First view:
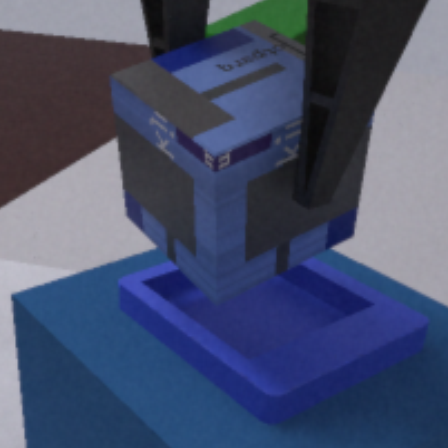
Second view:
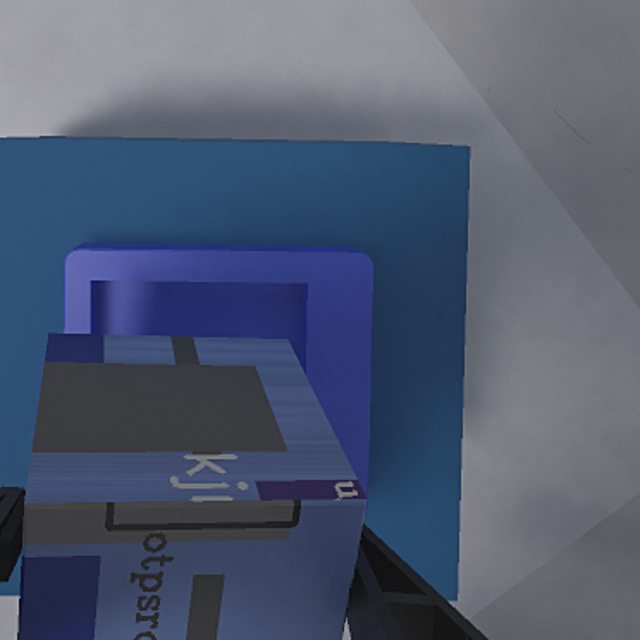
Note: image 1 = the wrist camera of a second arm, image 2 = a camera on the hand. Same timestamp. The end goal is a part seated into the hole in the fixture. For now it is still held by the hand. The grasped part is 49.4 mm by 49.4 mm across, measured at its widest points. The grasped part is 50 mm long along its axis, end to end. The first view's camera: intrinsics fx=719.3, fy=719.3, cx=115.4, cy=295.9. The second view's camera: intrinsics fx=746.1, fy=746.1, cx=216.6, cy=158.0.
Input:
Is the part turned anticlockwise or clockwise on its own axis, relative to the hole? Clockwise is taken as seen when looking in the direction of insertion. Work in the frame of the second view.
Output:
clockwise
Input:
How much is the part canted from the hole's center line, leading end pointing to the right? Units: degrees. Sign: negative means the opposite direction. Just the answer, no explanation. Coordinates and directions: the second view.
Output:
-9.6
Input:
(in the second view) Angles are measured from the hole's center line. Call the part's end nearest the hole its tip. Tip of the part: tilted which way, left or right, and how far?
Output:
9.6° to the left
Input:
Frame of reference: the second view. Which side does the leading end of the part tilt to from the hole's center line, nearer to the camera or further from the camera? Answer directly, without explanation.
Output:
nearer
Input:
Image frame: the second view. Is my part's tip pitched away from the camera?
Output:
No.
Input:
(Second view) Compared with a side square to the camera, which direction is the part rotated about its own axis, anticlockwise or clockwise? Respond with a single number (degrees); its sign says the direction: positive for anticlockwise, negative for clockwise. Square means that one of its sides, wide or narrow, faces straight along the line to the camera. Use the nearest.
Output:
-11.2
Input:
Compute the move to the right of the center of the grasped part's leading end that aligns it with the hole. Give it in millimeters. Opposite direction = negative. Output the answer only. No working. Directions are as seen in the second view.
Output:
7.0
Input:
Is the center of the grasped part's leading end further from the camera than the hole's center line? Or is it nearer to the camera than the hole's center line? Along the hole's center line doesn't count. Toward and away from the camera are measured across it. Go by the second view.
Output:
further
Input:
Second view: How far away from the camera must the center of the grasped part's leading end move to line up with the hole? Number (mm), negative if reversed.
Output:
-4.5
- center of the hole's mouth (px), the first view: (254, 292)
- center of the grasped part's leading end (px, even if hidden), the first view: (235, 227)
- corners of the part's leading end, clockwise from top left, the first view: (128, 217), (250, 163), (350, 237), (216, 305)
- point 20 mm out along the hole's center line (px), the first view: (260, 236)
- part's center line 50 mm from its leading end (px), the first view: (237, 79)
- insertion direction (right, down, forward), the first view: [0.01, 0.86, 0.52]
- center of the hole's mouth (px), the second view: (197, 389)
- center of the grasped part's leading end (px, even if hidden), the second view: (160, 440)
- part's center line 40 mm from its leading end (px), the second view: (179, 590)
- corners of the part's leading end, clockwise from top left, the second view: (51, 334), (284, 340), (257, 533), (39, 538)
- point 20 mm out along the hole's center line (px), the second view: (195, 421)
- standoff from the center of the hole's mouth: 21.2 mm
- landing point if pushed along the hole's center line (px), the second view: (166, 404)
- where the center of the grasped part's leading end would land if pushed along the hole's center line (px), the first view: (230, 286)
